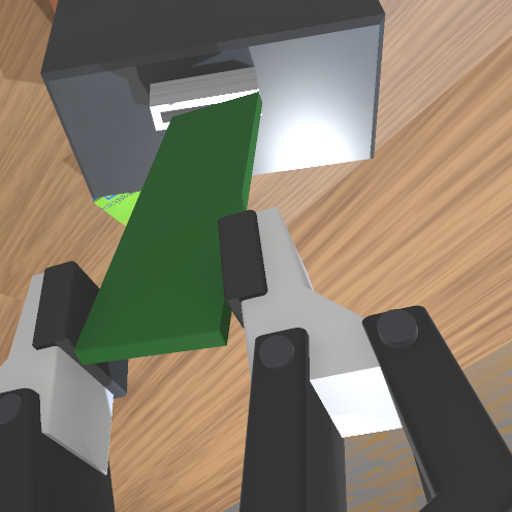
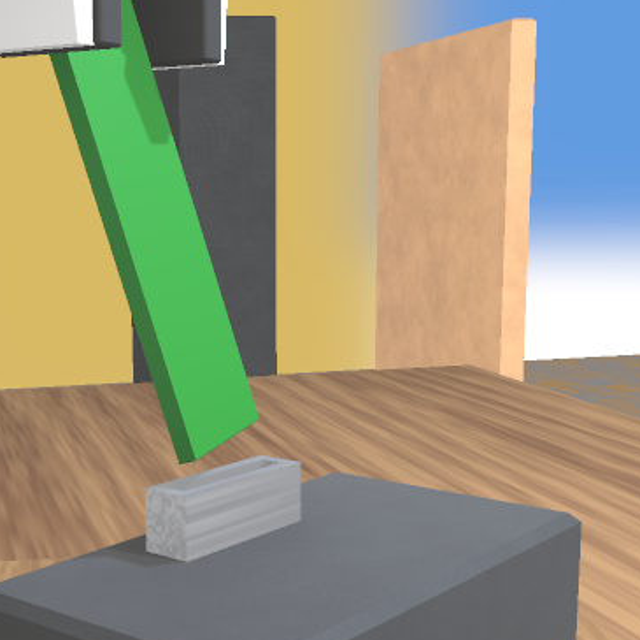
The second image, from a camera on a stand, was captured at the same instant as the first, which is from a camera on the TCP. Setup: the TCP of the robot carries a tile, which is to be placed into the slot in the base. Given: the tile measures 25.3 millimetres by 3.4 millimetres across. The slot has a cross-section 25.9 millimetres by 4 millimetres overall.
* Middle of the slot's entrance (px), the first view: [205, 110]
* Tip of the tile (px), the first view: [216, 109]
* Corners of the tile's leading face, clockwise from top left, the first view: [172, 116], [258, 91], [262, 102], [176, 126]
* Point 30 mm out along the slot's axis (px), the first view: [212, 184]
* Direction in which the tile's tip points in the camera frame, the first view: [0.19, -0.56, 0.81]
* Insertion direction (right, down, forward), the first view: [0.00, -0.73, 0.69]
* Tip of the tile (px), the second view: [221, 441]
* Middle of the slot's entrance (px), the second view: [225, 474]
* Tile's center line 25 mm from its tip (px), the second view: [178, 305]
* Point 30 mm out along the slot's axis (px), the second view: [224, 300]
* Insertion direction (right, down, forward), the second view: [0.02, 0.98, 0.19]
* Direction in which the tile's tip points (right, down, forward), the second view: [0.30, 0.94, 0.13]
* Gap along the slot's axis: 0.0049 m
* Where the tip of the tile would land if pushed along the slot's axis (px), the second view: [221, 468]
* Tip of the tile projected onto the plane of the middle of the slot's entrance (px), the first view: [215, 98]

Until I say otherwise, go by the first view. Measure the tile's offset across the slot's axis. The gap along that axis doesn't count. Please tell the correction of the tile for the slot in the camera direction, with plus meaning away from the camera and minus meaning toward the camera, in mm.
+3.8 mm

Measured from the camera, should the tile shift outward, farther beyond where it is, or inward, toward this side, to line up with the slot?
Outward

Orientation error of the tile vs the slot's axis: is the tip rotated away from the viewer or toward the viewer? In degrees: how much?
Away, 14 degrees

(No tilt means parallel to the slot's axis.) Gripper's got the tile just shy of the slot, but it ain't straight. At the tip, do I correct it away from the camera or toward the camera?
Toward

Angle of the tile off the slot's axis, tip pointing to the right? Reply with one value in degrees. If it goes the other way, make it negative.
10

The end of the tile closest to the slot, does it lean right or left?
It leans right.

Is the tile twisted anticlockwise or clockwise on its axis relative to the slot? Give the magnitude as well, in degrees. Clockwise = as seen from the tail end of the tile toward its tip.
Anticlockwise, 13 degrees

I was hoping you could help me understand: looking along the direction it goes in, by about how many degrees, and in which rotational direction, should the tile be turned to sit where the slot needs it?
13° clockwise

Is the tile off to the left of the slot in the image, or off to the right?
It's off to the right.

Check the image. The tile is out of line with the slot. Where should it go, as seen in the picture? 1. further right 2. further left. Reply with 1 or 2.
2

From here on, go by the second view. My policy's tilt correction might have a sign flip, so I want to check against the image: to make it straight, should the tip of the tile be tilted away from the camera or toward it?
The tip should be tilted away from the camera.

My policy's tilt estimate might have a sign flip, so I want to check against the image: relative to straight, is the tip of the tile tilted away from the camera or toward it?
The tip is tilted toward the camera.

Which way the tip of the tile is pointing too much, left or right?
It points too much to the right.

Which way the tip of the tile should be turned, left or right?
It should be turned to the left.
